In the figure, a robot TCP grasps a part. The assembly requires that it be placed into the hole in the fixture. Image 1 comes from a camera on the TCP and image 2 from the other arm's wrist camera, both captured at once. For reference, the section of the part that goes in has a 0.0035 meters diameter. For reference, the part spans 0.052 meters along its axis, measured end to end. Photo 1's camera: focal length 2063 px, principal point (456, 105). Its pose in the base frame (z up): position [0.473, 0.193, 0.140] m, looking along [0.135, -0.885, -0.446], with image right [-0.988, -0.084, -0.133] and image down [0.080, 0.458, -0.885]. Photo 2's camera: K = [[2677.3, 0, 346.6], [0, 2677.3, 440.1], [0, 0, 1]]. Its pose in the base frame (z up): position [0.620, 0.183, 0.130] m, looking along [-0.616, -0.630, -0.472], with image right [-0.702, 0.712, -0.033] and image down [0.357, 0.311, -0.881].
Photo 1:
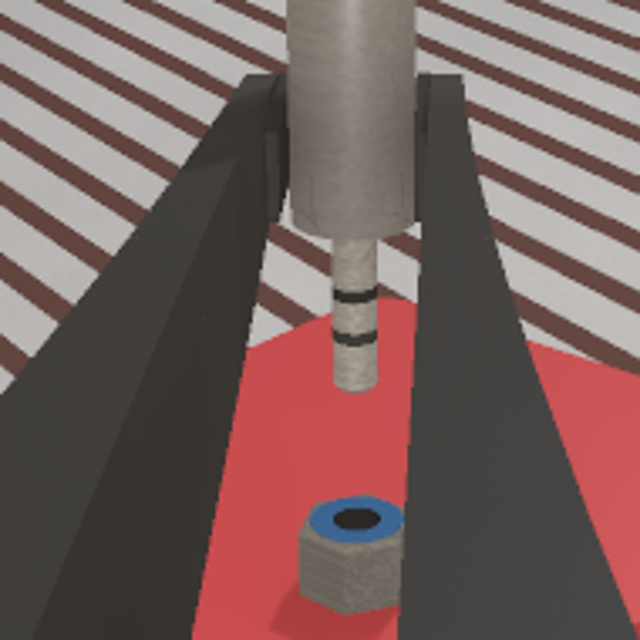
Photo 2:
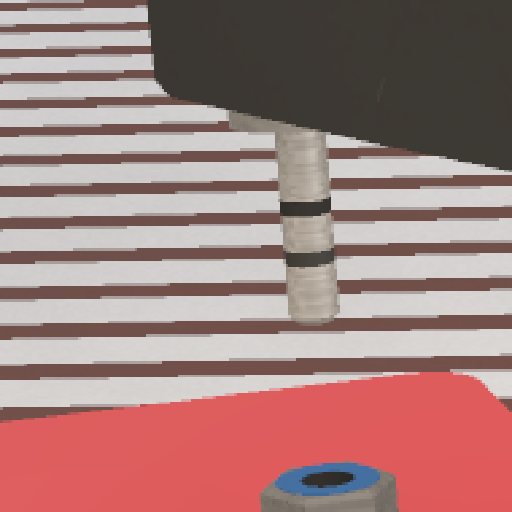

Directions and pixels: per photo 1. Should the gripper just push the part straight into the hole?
Yes. It's lined up and straight, so guide it straight in.
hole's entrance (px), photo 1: (356, 519)
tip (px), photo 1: (355, 386)
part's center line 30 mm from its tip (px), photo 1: (351, 14)
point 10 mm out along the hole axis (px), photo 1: (355, 405)
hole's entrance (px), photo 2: (327, 479)
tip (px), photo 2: (314, 320)
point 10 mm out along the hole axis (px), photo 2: (316, 342)
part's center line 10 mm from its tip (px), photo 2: (303, 178)
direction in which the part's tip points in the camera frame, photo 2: [0.07, 0.96, 0.28]
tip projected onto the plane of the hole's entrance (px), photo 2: (327, 479)
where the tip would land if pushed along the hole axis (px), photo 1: (357, 519)
